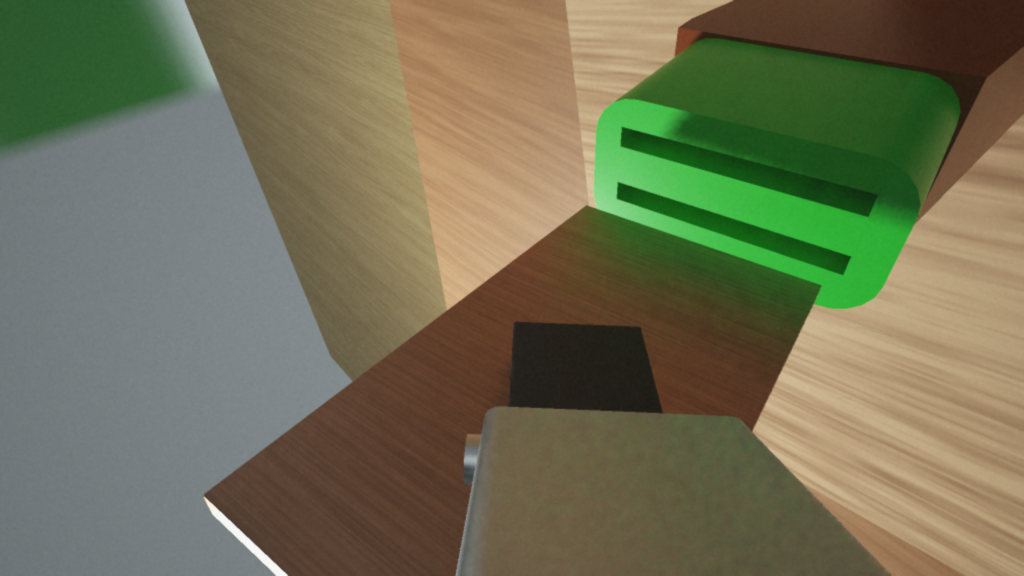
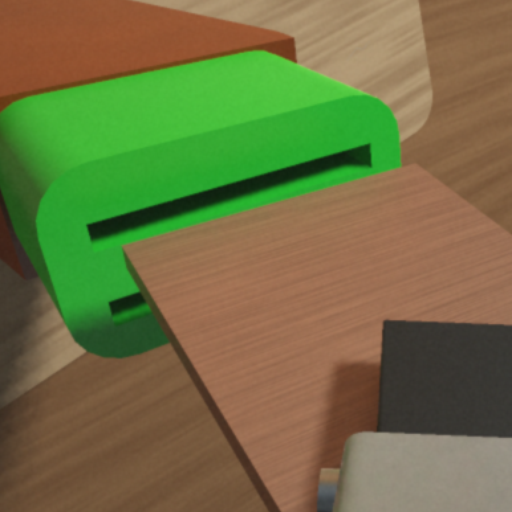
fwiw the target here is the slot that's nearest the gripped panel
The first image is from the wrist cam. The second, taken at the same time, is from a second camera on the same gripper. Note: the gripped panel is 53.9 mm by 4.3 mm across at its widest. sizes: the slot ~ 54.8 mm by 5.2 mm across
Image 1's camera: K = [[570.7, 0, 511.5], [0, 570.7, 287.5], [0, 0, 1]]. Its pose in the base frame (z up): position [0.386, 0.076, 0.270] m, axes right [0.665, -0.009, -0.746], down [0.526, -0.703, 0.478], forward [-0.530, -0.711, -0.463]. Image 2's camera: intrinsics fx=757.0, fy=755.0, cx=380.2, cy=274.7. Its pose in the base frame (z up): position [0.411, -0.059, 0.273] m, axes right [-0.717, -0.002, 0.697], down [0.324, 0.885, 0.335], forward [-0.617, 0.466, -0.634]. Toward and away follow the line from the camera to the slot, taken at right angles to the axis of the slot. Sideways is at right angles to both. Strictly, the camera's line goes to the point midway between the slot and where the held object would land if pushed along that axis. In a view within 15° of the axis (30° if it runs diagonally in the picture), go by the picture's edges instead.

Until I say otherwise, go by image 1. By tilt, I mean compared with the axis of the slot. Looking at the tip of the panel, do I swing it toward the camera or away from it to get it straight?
Toward
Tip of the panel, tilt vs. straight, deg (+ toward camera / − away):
-7°
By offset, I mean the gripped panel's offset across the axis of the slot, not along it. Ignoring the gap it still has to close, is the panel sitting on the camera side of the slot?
No
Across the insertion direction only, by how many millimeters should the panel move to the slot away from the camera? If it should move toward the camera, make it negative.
-1 mm
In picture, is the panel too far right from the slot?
No
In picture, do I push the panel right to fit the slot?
Yes
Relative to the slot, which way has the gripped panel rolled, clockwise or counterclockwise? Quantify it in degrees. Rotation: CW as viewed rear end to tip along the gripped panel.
Clockwise, 1°
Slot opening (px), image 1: [720, 224]
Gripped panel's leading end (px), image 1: [691, 249]
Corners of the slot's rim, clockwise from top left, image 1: [617, 181], [851, 256], [843, 275], [616, 199]
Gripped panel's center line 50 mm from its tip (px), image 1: [576, 378]
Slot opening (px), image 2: [243, 193]
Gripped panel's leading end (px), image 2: [282, 210]
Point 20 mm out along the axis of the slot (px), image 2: [295, 233]
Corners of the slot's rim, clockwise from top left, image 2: [86, 224], [370, 142], [372, 167], [94, 252]
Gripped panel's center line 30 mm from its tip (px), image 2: [374, 307]
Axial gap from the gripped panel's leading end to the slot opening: 12 mm
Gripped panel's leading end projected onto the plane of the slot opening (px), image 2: [252, 188]
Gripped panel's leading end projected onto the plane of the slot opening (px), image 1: [712, 223]
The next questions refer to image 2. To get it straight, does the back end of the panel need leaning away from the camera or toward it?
Toward the camera
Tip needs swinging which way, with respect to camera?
Away from the camera.
